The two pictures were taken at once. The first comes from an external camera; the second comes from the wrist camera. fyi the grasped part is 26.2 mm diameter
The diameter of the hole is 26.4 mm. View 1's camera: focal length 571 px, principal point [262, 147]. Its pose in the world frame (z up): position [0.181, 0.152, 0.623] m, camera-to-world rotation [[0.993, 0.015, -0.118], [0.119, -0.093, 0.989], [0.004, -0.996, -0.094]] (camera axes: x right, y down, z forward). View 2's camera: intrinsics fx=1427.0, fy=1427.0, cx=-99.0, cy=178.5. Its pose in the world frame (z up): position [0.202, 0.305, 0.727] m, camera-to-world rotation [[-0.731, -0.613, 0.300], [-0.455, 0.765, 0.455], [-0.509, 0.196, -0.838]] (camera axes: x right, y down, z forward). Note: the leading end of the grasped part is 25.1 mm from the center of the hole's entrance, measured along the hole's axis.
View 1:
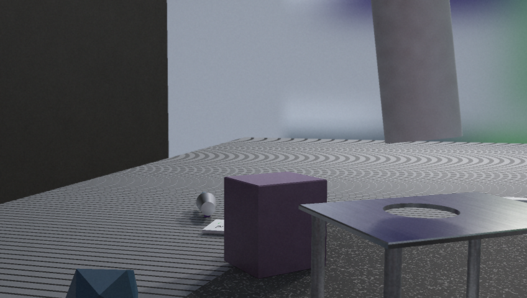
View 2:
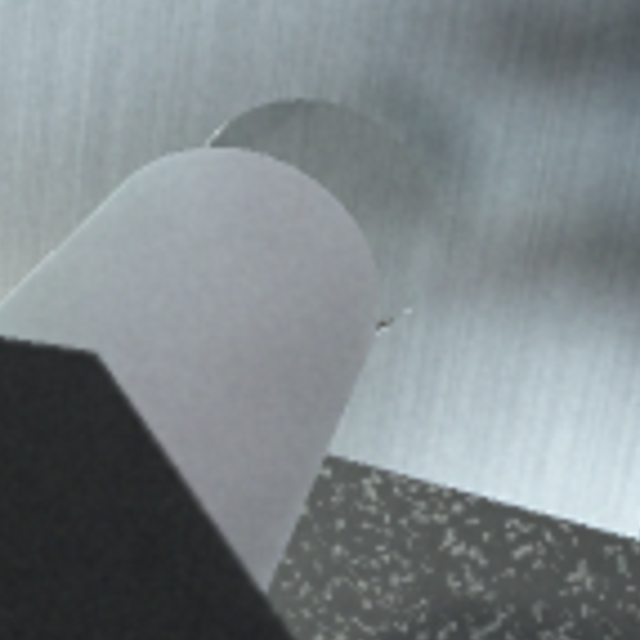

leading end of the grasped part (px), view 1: [423, 139]
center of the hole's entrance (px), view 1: [420, 210]
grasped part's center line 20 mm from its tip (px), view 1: [417, 82]
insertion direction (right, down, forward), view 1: [0.00, 1.00, 0.09]
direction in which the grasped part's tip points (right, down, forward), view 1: [0.10, 0.99, 0.01]
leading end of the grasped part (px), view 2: [227, 287]
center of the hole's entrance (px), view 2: [304, 225]
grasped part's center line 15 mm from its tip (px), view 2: [178, 359]
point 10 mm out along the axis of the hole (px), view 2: [276, 248]
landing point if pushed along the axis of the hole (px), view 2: [304, 224]
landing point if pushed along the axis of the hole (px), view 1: [420, 210]

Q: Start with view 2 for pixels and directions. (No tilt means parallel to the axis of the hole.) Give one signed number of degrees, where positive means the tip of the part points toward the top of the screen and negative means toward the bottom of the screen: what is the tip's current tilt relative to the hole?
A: 6.9

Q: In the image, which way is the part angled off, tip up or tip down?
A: Tip up

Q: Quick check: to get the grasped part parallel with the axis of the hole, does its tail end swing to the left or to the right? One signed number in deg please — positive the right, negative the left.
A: -3.4

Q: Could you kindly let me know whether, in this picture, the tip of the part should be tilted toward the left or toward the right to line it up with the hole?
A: The tip should be tilted toward the right.

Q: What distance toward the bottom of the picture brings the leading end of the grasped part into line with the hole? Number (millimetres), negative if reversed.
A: 0

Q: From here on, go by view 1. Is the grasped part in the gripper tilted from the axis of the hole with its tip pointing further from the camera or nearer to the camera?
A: nearer

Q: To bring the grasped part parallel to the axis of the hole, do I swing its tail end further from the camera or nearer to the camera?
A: nearer
